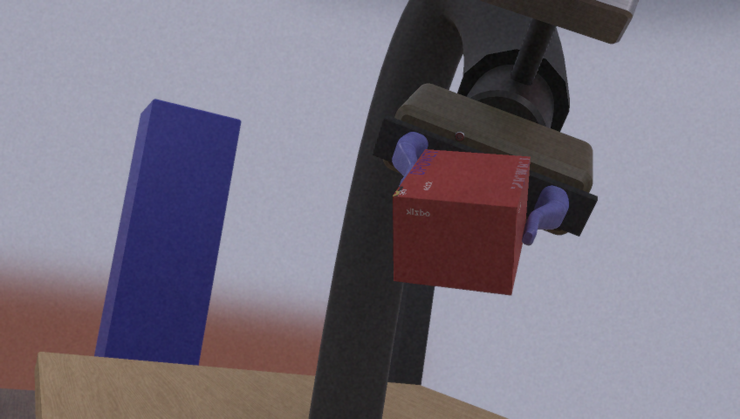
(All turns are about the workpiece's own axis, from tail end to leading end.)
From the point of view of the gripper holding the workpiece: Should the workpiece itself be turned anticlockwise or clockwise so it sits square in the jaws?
anticlockwise

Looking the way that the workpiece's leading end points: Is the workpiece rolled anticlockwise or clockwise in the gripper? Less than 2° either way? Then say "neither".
clockwise

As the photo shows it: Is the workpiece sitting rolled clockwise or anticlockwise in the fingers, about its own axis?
anticlockwise

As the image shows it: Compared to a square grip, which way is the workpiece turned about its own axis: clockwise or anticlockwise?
anticlockwise
